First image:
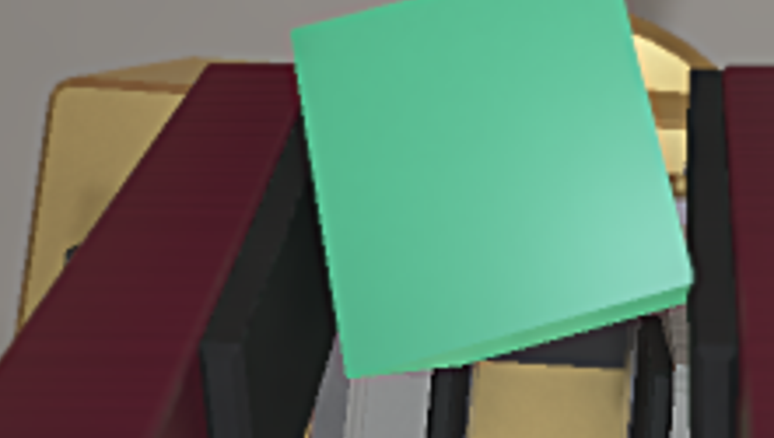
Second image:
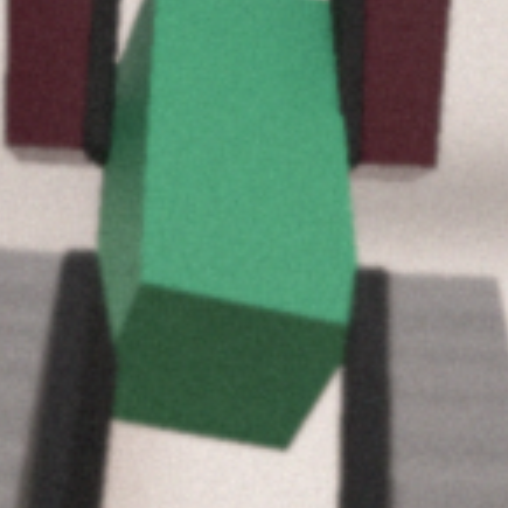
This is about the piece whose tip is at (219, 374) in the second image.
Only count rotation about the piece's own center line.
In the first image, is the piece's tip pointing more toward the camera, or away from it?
Away
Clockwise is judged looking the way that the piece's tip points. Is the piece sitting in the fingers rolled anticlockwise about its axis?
Yes
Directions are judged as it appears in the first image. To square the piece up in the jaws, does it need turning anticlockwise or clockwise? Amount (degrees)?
Clockwise, 15 deg
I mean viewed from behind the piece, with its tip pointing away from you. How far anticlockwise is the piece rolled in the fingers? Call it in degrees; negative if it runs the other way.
15
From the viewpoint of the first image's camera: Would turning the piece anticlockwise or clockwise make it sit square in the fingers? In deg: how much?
Clockwise, 15 deg
